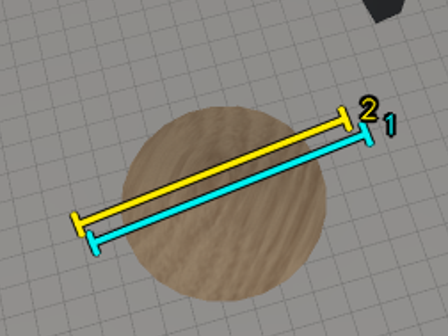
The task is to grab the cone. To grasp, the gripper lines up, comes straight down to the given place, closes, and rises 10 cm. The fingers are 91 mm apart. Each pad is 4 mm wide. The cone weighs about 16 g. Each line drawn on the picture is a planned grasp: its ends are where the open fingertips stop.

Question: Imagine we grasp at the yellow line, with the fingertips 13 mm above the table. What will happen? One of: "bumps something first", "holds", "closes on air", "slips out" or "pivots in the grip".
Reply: slips out
